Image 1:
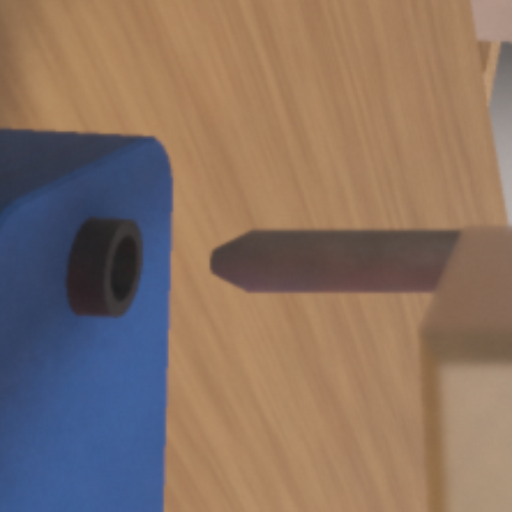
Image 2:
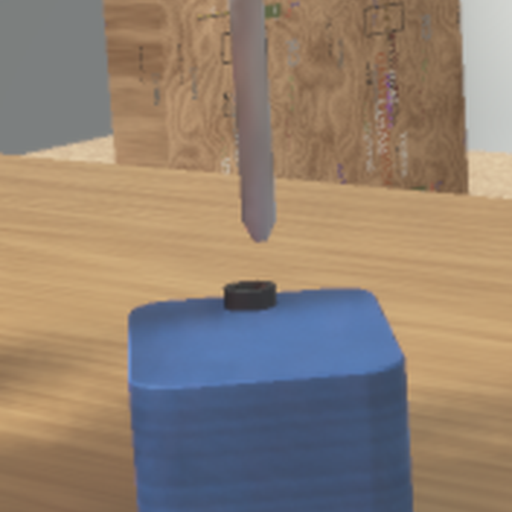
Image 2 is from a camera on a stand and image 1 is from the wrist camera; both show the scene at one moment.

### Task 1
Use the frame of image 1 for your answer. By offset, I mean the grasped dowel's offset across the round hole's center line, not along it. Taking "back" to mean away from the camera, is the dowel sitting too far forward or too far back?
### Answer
too far back
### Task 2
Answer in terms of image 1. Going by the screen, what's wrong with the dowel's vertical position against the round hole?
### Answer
It's high
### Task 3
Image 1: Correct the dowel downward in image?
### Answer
Yes
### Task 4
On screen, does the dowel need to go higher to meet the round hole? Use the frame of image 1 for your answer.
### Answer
No
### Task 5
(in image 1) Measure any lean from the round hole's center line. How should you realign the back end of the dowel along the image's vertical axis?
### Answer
Tilt it down
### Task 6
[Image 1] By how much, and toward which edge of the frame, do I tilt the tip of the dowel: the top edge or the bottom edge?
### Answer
3° toward the top edge
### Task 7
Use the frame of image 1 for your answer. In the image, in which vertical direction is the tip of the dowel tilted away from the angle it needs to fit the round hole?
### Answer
Down
